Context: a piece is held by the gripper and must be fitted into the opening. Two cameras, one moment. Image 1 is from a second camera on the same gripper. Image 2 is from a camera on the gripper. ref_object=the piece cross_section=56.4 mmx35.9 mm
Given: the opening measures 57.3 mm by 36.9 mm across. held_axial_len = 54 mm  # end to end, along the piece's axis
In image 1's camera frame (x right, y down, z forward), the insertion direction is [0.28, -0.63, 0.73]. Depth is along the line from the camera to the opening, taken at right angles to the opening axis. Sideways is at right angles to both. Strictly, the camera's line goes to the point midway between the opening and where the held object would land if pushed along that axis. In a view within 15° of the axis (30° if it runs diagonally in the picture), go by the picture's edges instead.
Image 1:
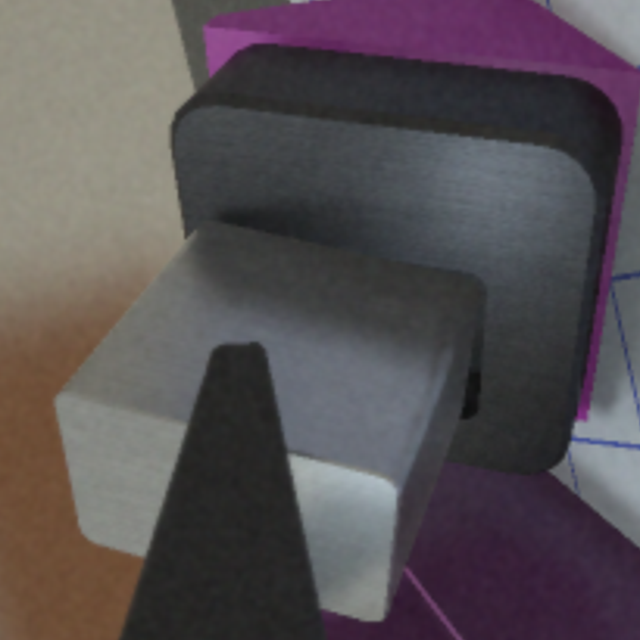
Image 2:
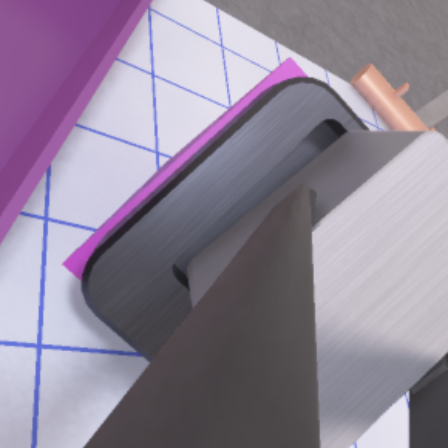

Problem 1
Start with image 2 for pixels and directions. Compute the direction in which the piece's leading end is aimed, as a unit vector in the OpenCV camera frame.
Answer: [-0.32, -0.06, 0.94]

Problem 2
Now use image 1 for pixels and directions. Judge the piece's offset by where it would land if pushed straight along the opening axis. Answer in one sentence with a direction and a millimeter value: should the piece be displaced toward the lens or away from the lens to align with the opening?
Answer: It should be displaced 2.9 mm away from the lens.

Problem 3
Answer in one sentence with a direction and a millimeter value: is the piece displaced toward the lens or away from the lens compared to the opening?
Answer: It is displaced 2.9 mm toward the lens.

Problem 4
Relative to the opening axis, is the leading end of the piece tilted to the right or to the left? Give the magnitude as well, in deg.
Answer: 0.3° right

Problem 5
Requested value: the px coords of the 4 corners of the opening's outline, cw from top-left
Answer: (202, 231), (488, 275), (477, 422), (223, 375)

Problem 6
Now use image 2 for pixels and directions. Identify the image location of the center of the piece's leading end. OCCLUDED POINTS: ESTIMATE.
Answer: (314, 246)

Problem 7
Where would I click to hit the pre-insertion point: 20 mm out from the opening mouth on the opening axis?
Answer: (316, 251)

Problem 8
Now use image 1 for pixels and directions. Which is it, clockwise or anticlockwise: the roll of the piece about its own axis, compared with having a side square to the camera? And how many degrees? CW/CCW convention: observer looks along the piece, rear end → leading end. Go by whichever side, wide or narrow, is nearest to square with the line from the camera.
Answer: 21.1° anticlockwise

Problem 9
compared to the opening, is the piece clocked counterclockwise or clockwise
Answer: clockwise

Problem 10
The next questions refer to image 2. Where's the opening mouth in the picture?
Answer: (299, 237)

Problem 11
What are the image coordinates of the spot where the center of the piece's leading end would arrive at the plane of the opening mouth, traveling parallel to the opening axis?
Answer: (312, 244)

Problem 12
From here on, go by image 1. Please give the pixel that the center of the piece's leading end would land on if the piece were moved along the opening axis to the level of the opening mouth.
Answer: (338, 314)

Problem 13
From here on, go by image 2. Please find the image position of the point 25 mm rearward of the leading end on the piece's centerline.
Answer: (338, 265)

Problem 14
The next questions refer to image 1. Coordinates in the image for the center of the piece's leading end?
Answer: (333, 322)

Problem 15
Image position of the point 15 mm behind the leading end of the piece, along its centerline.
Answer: (307, 367)

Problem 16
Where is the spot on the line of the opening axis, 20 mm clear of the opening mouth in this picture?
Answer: (311, 390)

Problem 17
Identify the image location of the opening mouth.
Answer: (344, 329)
